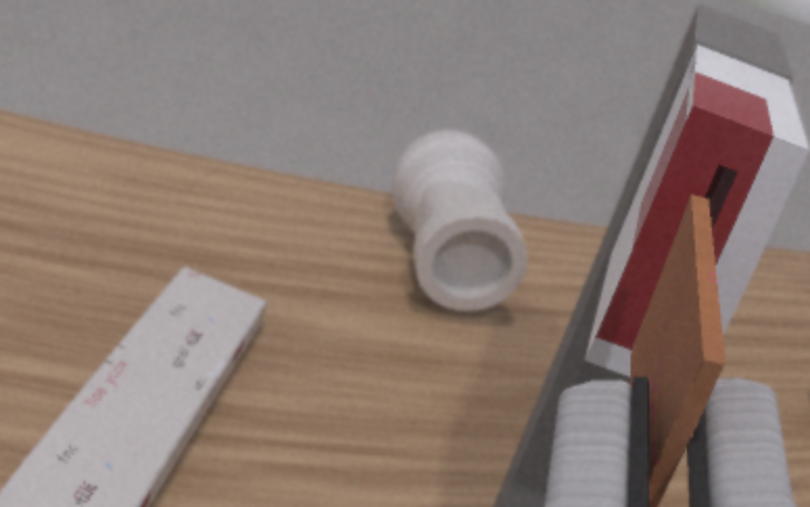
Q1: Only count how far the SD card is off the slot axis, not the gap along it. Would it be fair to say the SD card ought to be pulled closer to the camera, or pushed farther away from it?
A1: pushed
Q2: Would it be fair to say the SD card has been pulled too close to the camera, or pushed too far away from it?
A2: pulled
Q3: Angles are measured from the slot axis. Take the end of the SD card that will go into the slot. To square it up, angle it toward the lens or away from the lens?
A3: Away from the lens
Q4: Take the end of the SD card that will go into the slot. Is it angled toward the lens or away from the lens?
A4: Toward the lens
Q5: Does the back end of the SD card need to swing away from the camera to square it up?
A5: No
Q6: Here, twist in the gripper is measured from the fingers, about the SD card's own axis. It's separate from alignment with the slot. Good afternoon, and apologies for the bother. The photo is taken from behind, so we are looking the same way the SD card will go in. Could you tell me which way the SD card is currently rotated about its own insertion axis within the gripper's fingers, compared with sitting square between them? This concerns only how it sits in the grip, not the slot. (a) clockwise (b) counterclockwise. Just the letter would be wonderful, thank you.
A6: a
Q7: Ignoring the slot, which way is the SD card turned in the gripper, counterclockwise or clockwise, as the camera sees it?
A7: It's turned clockwise in the gripper.
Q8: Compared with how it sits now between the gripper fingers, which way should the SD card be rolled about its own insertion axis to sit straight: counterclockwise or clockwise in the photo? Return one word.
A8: counterclockwise
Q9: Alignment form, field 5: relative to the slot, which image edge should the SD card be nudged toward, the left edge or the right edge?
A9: Right edge
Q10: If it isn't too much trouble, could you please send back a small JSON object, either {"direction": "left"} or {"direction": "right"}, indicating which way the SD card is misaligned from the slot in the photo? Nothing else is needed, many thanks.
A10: {"direction": "left"}
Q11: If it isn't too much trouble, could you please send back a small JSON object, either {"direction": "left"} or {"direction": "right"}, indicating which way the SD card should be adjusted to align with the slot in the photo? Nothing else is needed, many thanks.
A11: {"direction": "right"}
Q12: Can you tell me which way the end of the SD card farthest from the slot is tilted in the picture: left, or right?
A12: Right
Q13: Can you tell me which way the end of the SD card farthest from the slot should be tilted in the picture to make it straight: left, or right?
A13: Left
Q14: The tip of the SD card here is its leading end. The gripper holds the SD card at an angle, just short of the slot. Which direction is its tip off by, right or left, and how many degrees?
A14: Left, 3.7 degrees
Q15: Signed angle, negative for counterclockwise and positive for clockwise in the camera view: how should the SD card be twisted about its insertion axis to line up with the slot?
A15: 3.1°
